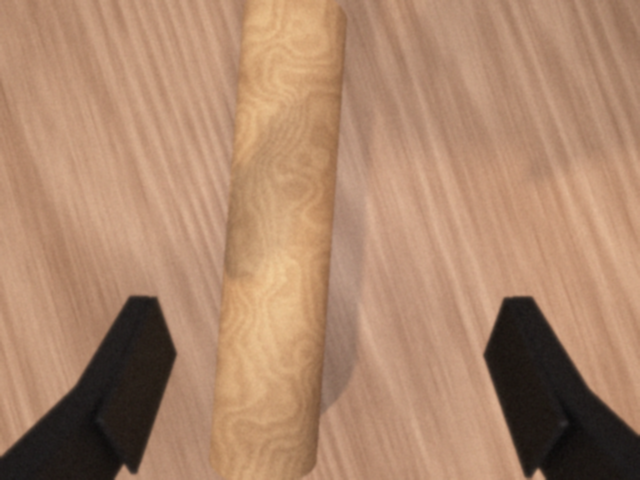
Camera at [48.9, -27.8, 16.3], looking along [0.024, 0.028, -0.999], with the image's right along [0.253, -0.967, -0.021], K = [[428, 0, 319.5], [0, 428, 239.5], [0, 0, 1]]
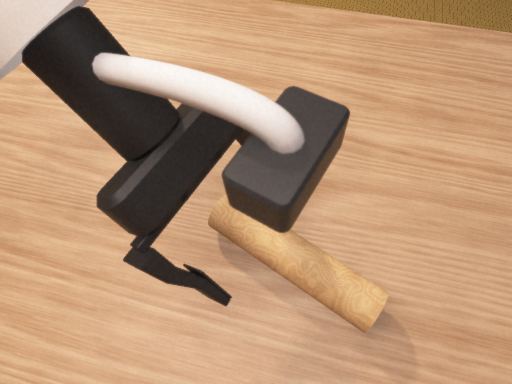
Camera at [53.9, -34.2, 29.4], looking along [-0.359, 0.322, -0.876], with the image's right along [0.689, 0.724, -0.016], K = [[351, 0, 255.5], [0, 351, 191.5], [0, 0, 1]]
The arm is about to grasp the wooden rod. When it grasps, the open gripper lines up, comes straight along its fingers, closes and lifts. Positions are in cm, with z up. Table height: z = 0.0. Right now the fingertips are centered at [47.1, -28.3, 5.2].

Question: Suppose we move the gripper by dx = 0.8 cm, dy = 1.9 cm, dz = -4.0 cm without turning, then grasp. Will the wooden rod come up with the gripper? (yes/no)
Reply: yes
